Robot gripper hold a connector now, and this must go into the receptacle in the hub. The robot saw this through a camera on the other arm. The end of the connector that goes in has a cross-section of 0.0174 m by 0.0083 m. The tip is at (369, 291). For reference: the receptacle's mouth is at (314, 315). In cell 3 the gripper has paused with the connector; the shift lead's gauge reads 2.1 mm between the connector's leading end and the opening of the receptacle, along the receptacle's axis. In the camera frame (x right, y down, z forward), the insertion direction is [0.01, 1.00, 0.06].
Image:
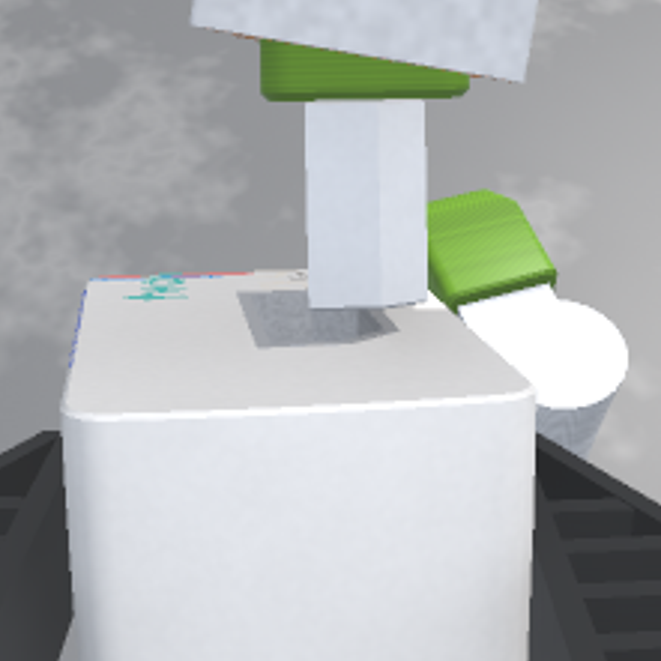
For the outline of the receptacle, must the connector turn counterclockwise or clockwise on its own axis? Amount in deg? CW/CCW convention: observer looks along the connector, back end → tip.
Counterclockwise, 9.6 deg
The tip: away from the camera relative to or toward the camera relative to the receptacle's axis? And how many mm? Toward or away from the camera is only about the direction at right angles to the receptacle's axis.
Toward, 1.5 mm
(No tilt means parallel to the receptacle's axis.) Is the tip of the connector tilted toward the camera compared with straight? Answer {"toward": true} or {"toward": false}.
{"toward": true}
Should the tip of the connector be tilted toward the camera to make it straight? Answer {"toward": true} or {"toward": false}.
{"toward": false}
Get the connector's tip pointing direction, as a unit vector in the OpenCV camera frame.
[0.02, 1.00, 0.01]
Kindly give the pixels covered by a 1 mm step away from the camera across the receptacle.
2.8
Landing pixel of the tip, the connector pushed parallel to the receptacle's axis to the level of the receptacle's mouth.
(369, 318)
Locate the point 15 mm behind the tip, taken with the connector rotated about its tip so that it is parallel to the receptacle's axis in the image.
(367, 92)
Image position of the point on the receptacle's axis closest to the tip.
(314, 288)
